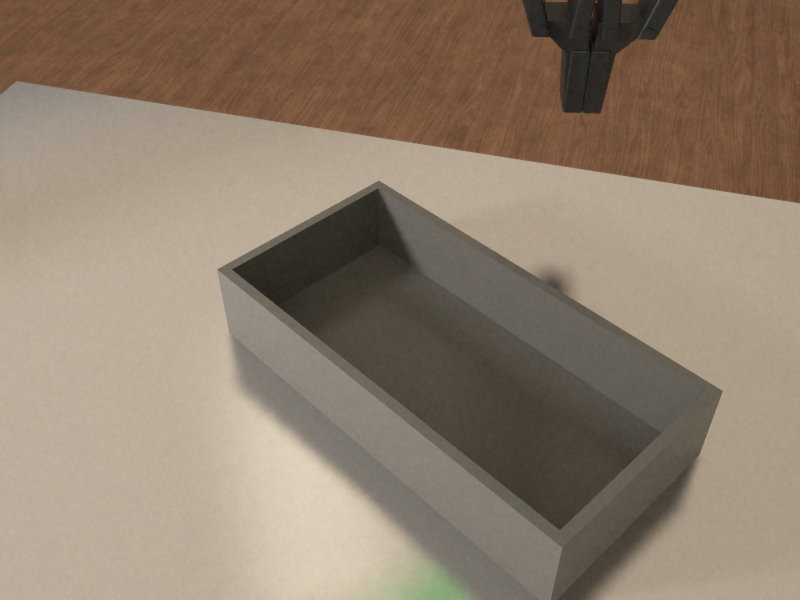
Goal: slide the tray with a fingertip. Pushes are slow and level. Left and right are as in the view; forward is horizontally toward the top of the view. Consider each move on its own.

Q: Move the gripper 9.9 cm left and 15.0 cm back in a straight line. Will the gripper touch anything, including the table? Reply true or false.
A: false

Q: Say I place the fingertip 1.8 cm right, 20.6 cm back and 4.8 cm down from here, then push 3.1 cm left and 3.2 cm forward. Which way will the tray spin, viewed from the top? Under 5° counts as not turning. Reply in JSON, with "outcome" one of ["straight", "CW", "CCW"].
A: {"outcome": "straight"}

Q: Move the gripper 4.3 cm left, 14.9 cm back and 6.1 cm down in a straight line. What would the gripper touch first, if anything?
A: The tray

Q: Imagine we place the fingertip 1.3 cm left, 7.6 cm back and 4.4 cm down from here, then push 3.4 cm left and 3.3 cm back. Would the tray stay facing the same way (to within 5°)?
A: Yes

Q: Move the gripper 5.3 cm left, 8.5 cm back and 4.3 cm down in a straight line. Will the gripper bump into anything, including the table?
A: Yes

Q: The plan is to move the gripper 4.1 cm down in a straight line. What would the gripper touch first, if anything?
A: Nothing

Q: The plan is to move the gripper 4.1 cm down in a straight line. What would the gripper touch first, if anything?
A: Nothing
